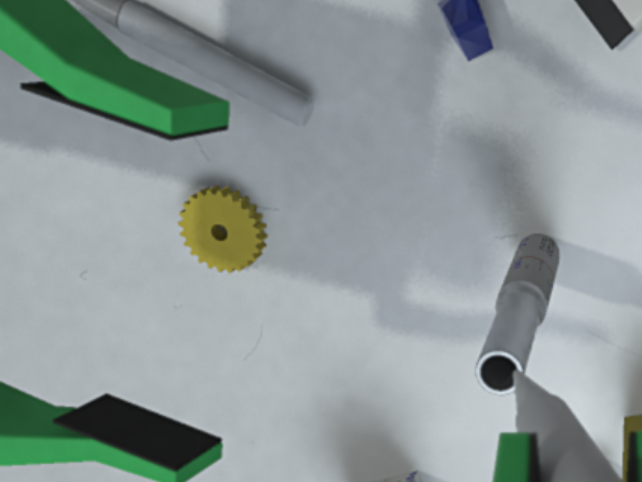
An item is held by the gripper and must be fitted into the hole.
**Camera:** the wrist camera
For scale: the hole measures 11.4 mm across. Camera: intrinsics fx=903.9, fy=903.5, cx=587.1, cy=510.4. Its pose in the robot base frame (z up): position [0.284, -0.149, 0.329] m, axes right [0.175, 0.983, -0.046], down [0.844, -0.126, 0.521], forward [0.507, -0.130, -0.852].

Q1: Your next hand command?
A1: Swing the item's tail end 8.1° left and 15.7° away from the camera, pivoting on its leading end. Shift the item 0.0046 m left and 0.0146 m away from the camera. Then slide it straight in.
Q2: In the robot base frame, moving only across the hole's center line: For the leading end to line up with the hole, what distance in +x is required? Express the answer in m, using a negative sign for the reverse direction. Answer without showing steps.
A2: 0.0106
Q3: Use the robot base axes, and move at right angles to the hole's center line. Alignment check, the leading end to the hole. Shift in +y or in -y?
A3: -y
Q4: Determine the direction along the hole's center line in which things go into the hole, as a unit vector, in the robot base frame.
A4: [0.00, 0.00, -1.00]
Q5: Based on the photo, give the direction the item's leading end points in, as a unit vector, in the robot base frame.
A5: [0.17, -0.25, -0.95]
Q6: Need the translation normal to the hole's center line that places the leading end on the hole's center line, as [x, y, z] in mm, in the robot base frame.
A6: [10.6, -11.1, 0.0]
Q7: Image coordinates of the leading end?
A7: (517,373)
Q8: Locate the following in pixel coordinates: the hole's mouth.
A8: (499,373)
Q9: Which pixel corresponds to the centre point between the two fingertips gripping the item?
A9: (583,462)
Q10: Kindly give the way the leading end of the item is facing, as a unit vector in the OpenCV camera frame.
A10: [-0.18, -0.32, 0.93]
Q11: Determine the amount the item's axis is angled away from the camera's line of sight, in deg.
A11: 11.9°
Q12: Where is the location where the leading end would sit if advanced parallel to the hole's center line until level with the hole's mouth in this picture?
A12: (528,332)
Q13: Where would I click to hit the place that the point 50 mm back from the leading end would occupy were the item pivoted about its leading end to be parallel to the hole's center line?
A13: (490,468)
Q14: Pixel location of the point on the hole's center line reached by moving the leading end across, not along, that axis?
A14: (484,417)
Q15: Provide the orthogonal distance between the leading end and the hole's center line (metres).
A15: 0.0153 m
